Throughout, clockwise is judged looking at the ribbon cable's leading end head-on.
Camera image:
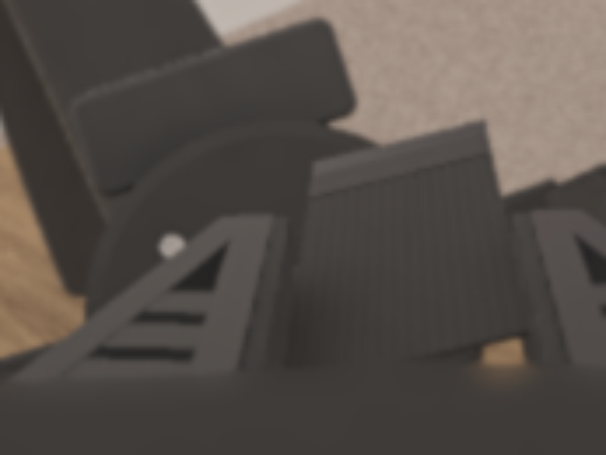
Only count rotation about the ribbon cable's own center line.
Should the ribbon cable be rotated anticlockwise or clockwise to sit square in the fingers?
Anticlockwise
